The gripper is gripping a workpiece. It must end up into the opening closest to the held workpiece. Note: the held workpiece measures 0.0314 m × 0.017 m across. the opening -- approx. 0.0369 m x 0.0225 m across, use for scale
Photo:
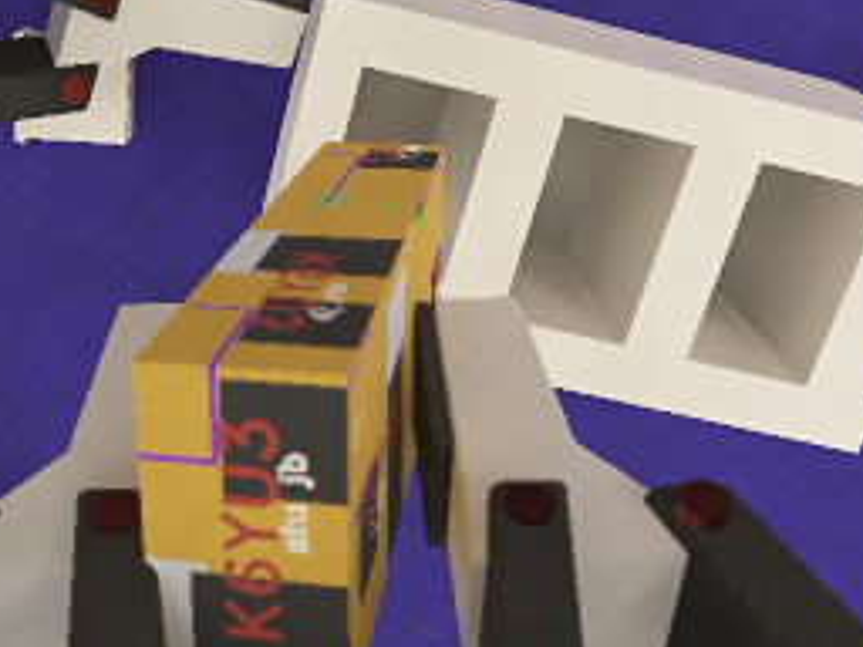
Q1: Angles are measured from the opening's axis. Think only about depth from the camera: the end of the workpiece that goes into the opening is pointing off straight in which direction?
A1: Away from the camera
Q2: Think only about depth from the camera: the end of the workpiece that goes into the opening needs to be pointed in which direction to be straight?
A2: Toward the camera
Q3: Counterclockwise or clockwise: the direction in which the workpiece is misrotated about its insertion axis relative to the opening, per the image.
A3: counterclockwise
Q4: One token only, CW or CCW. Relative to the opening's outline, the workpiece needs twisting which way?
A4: CW
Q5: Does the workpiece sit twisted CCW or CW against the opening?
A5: It sits twisted 15° CCW.
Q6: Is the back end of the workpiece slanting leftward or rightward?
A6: It slants leftward.
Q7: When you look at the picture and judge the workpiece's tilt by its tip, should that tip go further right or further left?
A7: The tip should go further left.
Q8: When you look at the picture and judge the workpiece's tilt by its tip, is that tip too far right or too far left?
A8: The tip is too far right.
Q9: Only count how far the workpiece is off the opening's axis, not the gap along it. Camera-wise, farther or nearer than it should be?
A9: Farther
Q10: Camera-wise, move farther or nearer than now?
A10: Nearer
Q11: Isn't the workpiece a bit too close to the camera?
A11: No
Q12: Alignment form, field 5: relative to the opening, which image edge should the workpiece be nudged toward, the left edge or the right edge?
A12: Right edge
